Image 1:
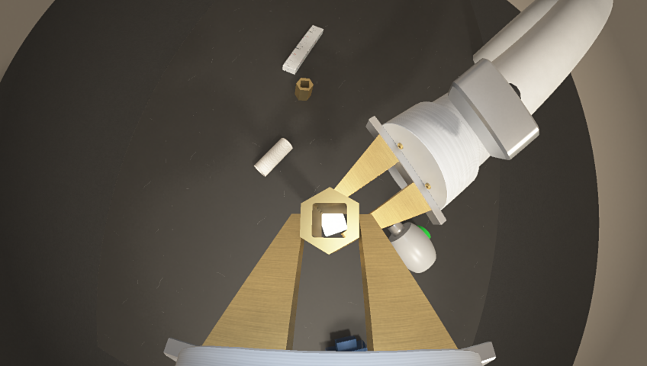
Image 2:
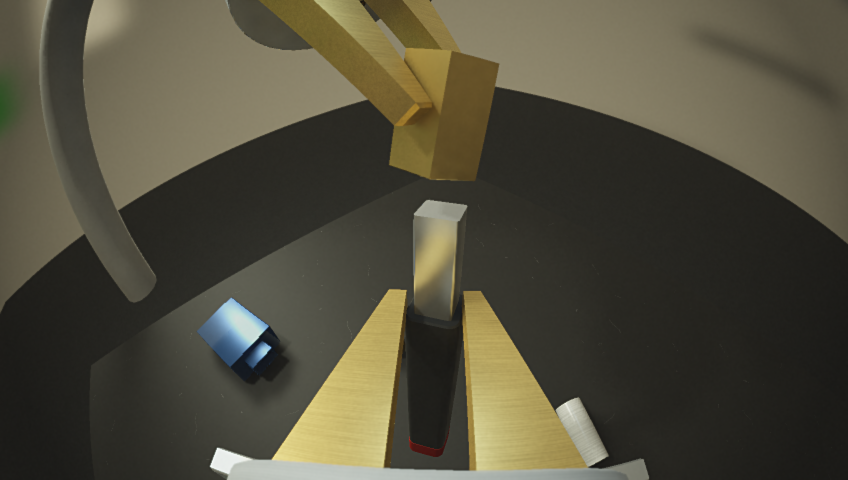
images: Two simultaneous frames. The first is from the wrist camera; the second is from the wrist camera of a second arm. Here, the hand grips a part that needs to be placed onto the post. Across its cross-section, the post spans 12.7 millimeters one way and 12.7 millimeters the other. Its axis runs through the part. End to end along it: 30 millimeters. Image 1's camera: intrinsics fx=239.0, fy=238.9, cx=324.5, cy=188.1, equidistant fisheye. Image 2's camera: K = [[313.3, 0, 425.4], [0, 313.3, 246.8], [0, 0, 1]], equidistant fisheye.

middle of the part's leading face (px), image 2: (434, 167)
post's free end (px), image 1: (333, 221)
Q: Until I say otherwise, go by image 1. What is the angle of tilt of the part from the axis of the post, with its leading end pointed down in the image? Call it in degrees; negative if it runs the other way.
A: +6
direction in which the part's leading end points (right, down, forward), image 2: [-0.16, 0.87, 0.48]
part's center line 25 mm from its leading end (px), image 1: (330, 221)
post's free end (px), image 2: (441, 209)
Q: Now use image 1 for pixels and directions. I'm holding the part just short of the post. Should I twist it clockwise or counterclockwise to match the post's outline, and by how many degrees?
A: Counterclockwise, 19 degrees.
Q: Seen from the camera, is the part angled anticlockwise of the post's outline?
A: No
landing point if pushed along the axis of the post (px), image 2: (432, 208)
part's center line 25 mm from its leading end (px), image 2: (450, 75)
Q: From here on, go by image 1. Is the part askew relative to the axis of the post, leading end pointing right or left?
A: right
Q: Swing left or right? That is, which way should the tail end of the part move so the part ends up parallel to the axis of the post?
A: right
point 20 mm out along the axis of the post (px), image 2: (444, 139)
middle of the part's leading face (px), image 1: (334, 226)
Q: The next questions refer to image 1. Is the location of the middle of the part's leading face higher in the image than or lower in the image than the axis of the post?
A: lower
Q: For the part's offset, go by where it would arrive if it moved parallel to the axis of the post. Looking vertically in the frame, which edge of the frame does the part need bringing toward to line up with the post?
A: The top edge
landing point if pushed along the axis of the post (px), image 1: (334, 226)
